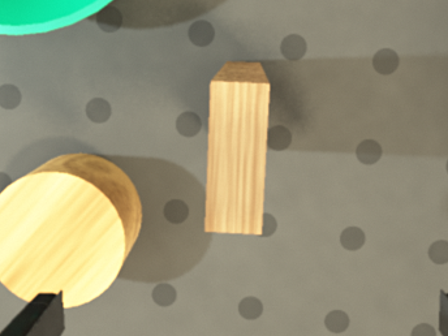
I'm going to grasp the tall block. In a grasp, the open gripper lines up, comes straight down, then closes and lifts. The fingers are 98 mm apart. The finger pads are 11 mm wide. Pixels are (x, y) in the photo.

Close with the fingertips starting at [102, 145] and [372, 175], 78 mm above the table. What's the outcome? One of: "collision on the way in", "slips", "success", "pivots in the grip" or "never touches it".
success
